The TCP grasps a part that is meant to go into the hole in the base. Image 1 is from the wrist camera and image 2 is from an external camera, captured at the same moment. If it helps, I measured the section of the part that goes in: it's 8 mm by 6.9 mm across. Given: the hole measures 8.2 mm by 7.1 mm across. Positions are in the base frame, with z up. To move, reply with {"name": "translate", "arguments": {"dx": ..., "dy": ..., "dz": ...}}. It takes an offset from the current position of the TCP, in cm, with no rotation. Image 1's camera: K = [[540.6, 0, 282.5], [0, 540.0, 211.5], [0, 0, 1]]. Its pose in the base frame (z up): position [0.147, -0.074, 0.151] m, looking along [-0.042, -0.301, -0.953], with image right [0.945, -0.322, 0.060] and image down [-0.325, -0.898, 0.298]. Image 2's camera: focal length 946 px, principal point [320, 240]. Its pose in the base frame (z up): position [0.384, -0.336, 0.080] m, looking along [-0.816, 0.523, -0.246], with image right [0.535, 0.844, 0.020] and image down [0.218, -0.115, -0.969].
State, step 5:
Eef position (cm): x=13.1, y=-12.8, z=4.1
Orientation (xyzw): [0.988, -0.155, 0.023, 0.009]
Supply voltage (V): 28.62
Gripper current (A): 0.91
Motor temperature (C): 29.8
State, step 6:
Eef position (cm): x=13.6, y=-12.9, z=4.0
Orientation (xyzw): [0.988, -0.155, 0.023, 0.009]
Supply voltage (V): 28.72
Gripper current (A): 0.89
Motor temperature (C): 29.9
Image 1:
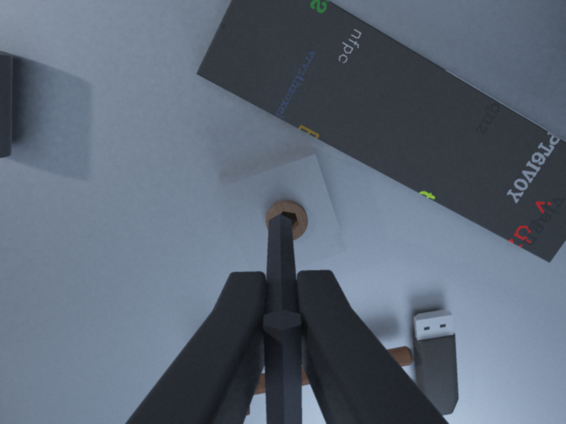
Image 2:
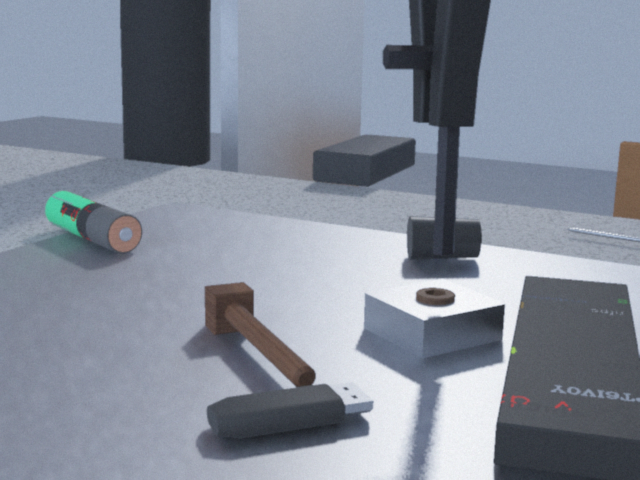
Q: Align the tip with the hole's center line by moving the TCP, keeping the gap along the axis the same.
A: {"name": "translate", "arguments": {"dx": 0.2, "dy": -0.4, "dz": 0.0}}

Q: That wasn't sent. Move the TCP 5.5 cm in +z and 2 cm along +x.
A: {"name": "translate", "arguments": {"dx": 2.0, "dy": 0.0, "dz": 5.5}}

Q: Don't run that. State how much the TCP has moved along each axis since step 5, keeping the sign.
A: x=0.5, y=-0.1, z=-0.1

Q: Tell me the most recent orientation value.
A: [0.988, -0.155, 0.023, 0.009]
